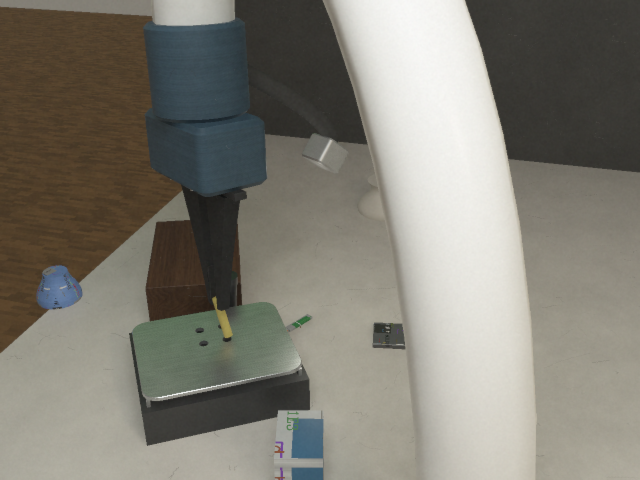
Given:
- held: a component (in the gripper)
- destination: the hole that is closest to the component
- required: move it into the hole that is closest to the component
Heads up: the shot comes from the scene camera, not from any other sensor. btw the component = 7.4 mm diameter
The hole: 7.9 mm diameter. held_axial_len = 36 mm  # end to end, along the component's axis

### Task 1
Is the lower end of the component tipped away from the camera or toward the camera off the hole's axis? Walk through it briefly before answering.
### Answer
If it were straight, the component would be seen about 55° from end-on
It's seen about 73° from end-on
Its upper end leans 73 - 55 = 18° away from the camera, so its lower end points toward the camera
Answer: Toward
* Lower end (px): (228, 336)
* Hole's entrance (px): (227, 339)
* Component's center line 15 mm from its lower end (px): (223, 320)
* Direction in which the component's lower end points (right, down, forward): [0.27, 0.94, 0.21]
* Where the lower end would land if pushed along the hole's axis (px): (228, 338)
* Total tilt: 22 degrees
